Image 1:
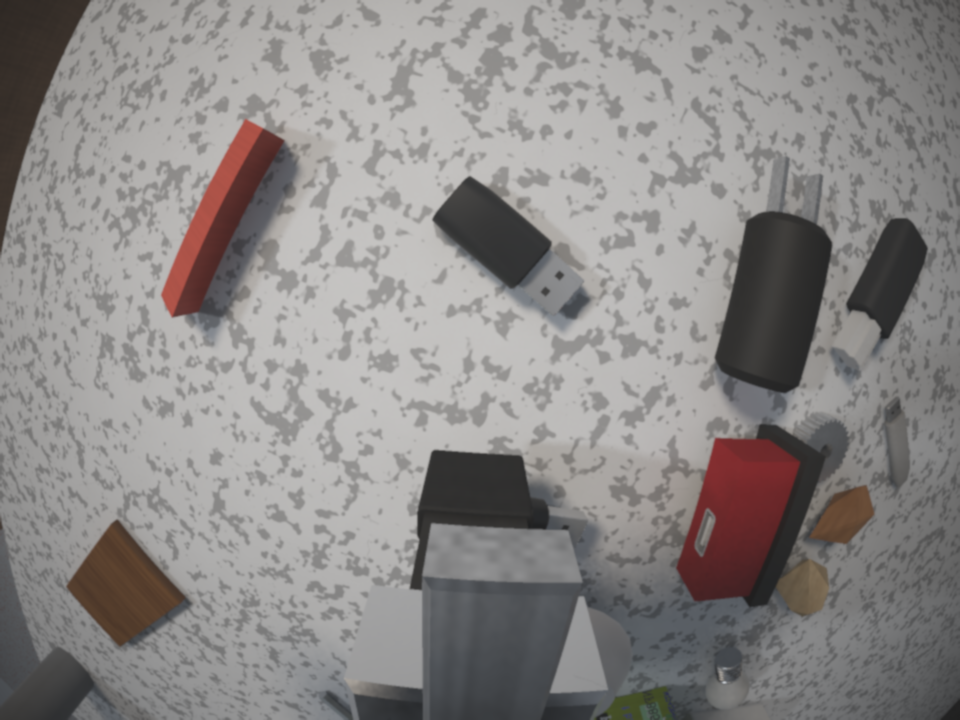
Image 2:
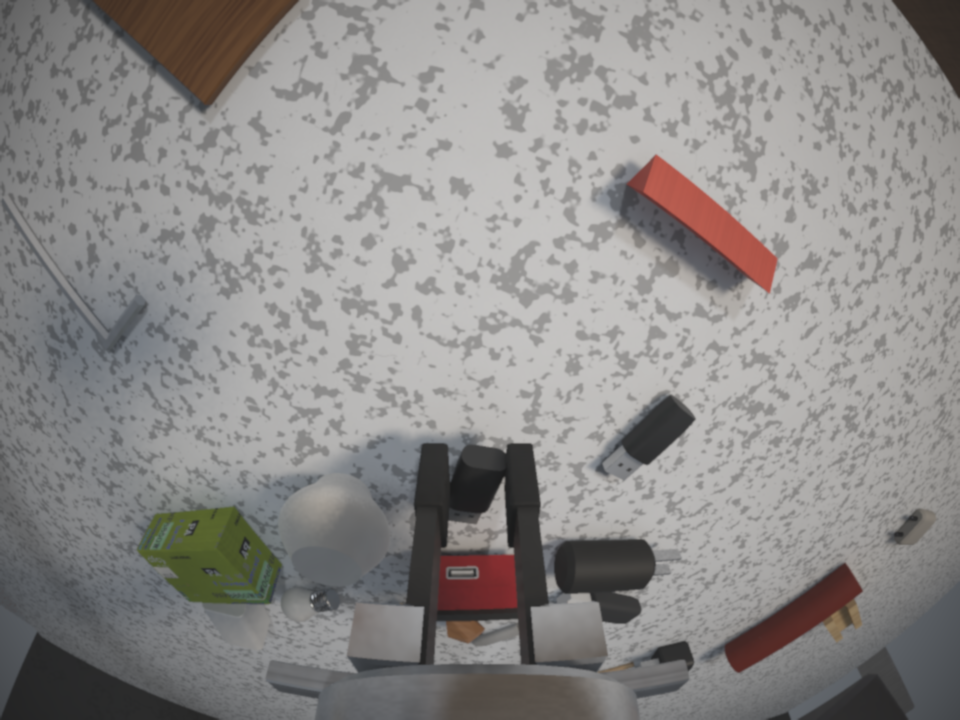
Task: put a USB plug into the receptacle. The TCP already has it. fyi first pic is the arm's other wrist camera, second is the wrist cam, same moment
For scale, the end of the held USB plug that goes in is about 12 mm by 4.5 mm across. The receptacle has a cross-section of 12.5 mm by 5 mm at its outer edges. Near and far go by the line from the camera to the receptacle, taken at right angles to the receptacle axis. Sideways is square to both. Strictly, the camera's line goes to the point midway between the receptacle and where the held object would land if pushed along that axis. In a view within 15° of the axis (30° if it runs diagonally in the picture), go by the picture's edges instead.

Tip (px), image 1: [577, 533]
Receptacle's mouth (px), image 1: [704, 532]
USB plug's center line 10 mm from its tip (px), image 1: [544, 529]
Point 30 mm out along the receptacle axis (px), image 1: [609, 533]
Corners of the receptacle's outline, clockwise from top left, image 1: [707, 510], [714, 518], [701, 554], [695, 545]
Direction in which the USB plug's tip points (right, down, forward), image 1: [0.95, 0.25, 0.20]
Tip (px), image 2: [461, 517]
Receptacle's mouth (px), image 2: [462, 572]
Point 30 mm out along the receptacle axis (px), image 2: [461, 531]
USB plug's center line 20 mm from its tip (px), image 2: [472, 489]
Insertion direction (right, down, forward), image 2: [-0.02, 0.87, 0.50]
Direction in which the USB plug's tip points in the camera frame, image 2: [-0.22, 0.75, 0.62]
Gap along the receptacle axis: 38.8 mm
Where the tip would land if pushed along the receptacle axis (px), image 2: [462, 573]
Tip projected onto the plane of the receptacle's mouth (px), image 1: [704, 533]
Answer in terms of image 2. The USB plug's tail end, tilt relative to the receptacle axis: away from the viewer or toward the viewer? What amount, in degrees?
10° toward
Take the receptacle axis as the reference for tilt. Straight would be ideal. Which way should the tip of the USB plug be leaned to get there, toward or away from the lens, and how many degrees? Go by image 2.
Toward the lens, 10°
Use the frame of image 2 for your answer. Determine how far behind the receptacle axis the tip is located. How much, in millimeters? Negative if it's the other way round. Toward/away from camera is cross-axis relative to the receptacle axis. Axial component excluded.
-0.1
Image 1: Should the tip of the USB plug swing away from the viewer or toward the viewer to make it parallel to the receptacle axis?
Toward
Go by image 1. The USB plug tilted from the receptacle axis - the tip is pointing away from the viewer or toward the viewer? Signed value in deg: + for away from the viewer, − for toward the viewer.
15
